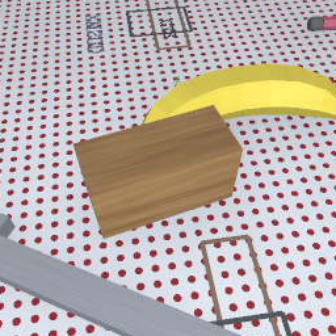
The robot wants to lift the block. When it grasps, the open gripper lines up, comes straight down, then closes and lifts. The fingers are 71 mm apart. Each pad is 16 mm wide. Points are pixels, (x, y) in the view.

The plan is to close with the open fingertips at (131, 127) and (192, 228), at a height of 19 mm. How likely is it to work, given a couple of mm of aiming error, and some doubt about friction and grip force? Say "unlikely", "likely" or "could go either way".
likely
